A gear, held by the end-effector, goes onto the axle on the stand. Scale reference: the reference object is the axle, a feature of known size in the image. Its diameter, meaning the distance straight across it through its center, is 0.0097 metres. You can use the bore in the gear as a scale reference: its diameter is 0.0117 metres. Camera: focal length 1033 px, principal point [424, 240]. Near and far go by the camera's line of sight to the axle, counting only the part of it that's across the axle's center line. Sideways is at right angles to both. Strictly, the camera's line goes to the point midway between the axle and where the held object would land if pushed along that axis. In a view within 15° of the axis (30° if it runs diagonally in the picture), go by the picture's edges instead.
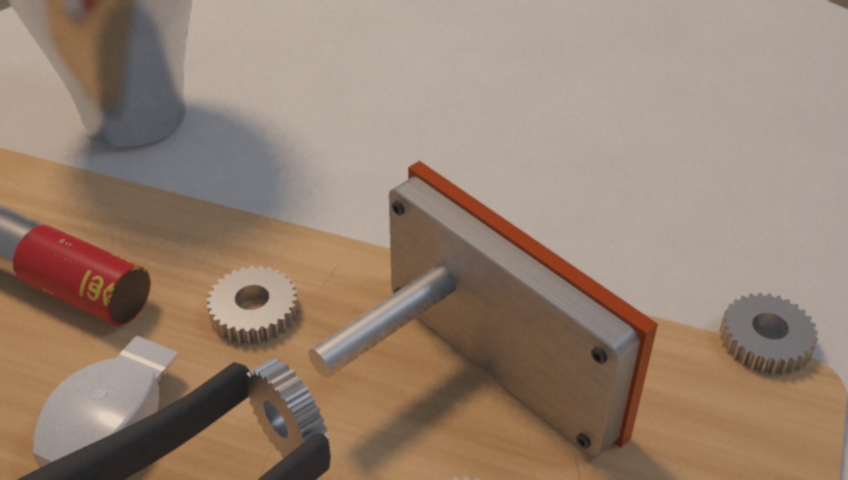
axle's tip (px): [319, 363]
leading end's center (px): [297, 407]
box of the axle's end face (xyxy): [308, 348, 329, 378]
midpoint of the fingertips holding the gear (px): [285, 410]
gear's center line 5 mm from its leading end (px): [281, 416]
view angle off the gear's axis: 70°
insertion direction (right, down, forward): [0.73, -0.47, 0.49]
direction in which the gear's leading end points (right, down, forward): [0.76, -0.41, 0.50]
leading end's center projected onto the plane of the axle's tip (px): [336, 379]

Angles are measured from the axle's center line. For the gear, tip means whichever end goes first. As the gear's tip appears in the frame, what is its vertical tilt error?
Tip tilted down

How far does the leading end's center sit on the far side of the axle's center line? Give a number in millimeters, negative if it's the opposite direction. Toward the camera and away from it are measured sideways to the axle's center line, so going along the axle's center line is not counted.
-4.4
